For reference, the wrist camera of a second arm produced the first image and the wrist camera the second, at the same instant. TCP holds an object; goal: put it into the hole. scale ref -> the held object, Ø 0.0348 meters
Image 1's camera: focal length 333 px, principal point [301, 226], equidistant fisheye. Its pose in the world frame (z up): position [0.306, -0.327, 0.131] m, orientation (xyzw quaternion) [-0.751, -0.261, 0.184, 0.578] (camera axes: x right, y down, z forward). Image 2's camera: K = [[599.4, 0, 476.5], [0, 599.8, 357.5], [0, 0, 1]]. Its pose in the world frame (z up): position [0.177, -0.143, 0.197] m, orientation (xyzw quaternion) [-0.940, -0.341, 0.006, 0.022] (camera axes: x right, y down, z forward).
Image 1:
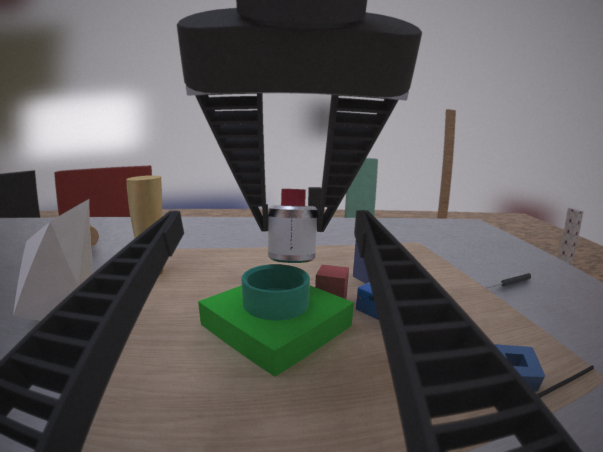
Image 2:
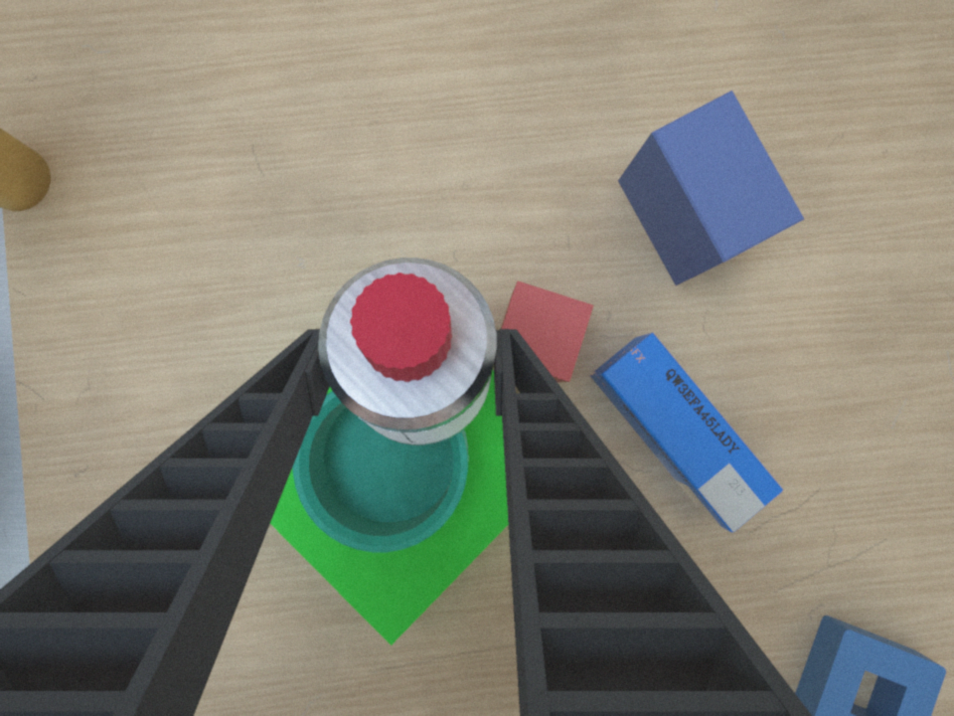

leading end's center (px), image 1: [291, 259]
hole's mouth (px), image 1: [275, 276]
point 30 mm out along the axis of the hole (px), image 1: [275, 233]
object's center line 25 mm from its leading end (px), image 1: [292, 224]
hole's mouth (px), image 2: [380, 463]
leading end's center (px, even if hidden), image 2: [420, 377]
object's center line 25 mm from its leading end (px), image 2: [412, 354]
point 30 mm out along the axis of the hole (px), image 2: [357, 482]
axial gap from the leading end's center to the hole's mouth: 4.2 mm
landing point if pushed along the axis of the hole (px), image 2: [422, 377]
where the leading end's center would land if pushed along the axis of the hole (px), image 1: [291, 264]
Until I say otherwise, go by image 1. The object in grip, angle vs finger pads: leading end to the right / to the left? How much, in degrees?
left, 1°
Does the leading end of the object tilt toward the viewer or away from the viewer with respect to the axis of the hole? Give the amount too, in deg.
toward, 11°
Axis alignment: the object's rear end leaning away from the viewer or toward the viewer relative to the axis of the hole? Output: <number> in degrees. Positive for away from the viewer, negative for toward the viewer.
11
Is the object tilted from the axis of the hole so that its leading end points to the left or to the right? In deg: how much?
left, 1°
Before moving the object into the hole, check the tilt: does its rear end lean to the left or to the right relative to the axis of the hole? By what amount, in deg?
right, 1°
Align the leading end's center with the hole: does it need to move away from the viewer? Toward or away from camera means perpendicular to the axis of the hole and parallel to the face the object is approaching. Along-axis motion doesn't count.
no
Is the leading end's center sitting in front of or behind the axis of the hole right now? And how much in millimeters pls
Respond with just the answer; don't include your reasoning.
behind, 22.5 mm
